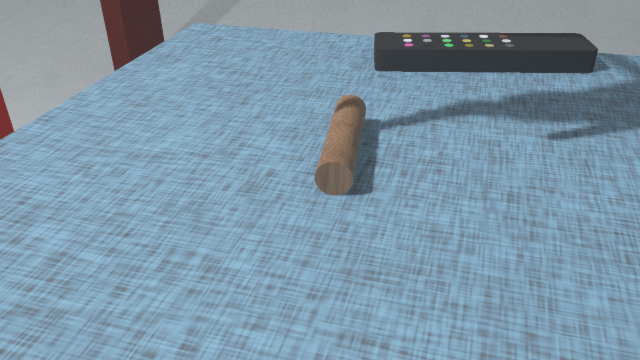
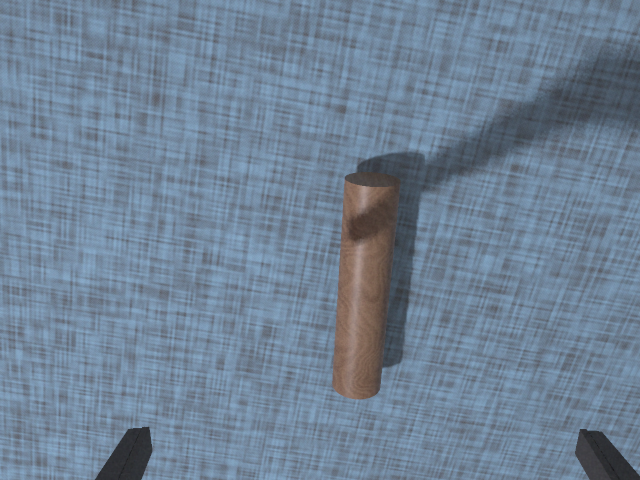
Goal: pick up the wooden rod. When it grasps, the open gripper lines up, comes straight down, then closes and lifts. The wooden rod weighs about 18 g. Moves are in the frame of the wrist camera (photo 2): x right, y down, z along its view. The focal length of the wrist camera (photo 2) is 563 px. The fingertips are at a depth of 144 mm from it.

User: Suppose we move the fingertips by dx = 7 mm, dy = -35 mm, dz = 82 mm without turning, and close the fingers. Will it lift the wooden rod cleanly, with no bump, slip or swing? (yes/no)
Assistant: yes

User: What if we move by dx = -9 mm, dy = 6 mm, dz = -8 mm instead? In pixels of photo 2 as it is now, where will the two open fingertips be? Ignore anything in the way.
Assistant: (105, 473) and (554, 476)

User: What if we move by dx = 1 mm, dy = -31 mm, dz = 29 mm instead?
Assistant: (184, 305) and (538, 306)

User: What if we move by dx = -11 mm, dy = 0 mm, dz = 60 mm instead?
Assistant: (170, 380) and (469, 381)

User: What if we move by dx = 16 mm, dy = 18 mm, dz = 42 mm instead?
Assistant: (238, 447) and (566, 449)

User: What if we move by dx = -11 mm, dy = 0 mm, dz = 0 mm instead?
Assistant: (107, 438) and (532, 440)

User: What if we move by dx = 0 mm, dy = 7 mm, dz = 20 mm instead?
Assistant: (173, 437) and (546, 439)

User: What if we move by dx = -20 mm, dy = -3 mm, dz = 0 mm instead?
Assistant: (72, 426) and (497, 428)

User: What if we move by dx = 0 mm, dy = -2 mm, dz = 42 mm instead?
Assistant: (189, 386) and (518, 388)
